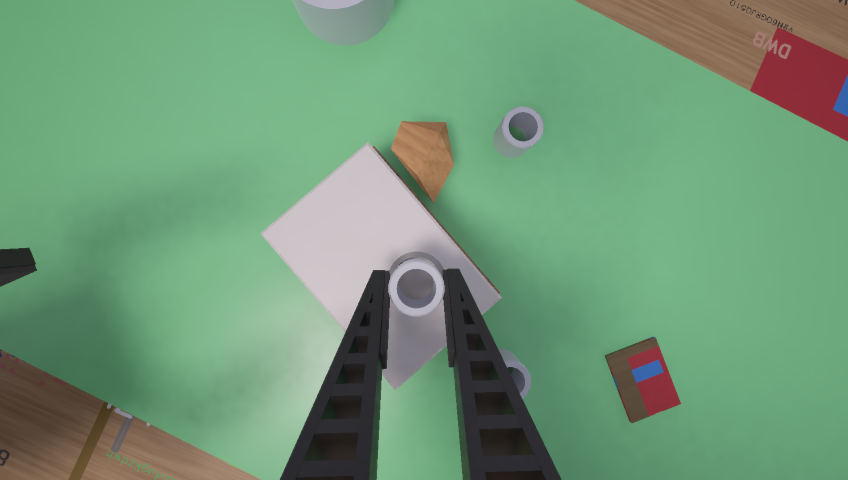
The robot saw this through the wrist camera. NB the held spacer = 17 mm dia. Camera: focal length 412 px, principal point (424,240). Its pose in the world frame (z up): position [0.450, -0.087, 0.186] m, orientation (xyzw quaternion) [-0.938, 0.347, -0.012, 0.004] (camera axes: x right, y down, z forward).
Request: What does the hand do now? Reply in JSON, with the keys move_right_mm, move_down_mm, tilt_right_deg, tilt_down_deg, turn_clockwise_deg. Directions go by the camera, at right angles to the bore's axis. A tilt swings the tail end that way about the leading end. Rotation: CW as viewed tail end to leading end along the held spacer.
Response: {"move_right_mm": 0.1, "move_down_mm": -0.2, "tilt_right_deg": 0, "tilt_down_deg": 0, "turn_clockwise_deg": 0}
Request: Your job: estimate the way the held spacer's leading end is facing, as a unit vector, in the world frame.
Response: [0.00, 0.00, -1.00]
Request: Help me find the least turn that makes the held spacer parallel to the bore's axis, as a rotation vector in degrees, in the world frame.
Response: [0, 0, 0]
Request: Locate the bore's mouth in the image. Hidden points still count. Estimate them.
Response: (416,281)
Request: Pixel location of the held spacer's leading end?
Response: (416,282)
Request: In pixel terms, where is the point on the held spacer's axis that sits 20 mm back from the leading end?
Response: (416,288)
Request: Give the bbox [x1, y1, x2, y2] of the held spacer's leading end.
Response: [392, 258, 440, 306]
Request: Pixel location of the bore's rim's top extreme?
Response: (416,257)
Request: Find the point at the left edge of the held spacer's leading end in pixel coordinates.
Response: (392,282)
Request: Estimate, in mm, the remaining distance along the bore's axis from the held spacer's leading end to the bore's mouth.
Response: Can't tell exactly when looking along the axis: roughly 0 to 11 mm. A side view would settle it.
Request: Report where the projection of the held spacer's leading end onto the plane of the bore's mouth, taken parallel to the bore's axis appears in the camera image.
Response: (416,281)
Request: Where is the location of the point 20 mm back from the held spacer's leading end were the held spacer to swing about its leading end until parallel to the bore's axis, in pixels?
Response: (416,288)
